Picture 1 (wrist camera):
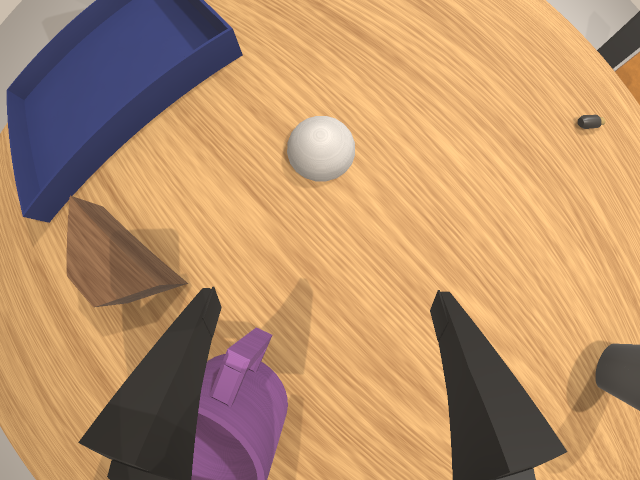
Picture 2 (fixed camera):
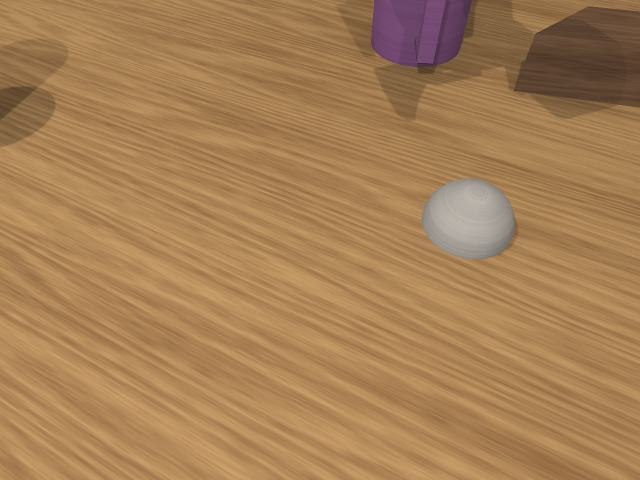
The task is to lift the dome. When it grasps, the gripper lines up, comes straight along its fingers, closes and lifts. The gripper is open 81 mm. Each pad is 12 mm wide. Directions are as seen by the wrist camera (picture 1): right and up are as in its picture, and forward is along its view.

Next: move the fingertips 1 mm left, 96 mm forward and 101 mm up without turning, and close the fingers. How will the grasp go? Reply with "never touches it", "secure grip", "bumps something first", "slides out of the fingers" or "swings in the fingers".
slides out of the fingers

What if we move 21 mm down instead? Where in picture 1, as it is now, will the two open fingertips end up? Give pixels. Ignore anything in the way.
(221, 350) and (429, 353)

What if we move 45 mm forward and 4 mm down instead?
(246, 289) and (402, 291)

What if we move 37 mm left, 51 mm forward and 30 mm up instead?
(186, 224) and (331, 225)
